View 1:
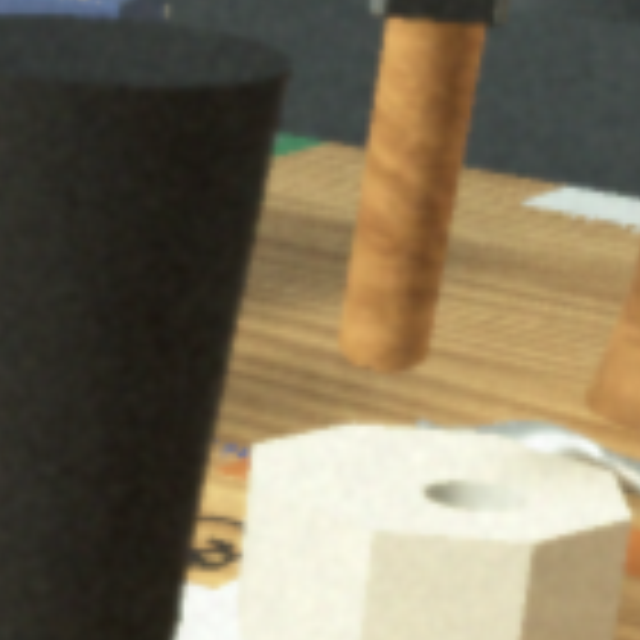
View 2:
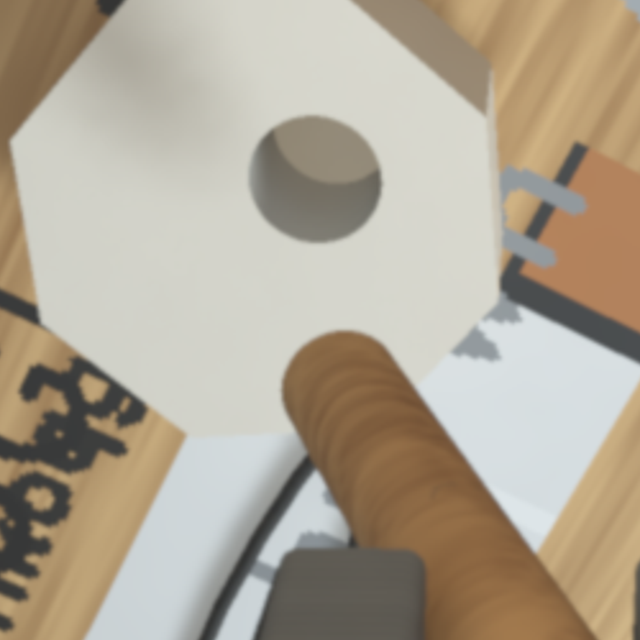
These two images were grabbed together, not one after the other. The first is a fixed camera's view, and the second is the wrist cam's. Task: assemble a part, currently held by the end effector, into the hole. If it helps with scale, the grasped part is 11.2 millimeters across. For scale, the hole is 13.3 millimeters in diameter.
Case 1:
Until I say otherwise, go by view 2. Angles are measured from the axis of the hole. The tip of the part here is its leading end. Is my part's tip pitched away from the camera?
Yes.
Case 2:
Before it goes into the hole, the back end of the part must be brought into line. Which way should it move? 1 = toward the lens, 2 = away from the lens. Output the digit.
2
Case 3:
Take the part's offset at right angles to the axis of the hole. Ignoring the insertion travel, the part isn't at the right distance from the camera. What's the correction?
Bring it closer to the camera.
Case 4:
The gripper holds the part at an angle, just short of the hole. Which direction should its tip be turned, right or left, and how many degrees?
Right, 17 degrees
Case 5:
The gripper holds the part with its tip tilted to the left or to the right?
The tip is tilted to the left.
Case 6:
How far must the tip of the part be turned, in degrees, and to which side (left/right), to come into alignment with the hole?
17 degrees, right
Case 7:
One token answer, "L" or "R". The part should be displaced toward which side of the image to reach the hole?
L
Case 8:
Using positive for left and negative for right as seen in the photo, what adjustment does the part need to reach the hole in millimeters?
+7.5 mm
